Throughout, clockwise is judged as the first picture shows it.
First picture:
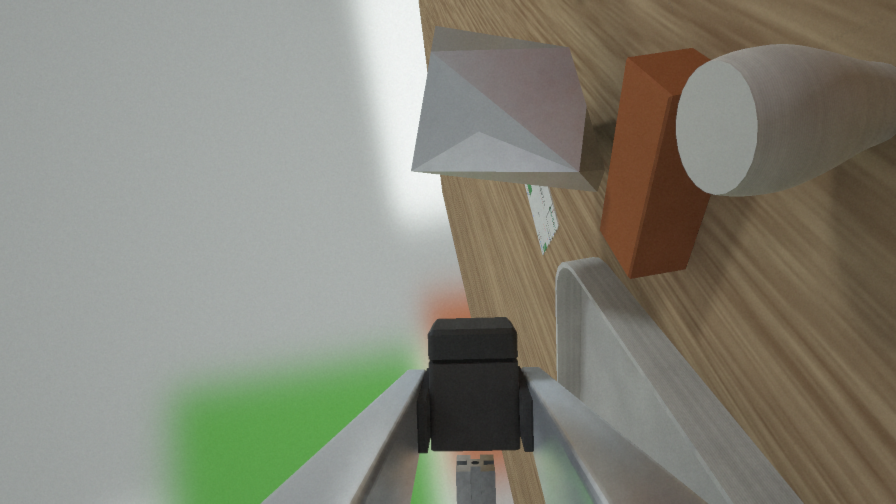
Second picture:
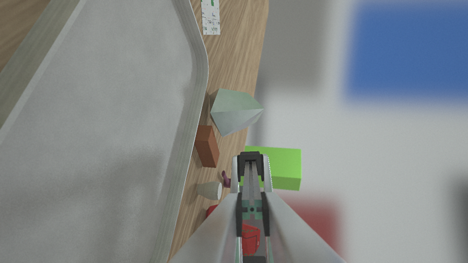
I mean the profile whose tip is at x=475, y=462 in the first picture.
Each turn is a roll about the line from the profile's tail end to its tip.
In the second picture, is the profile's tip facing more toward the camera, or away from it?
Away
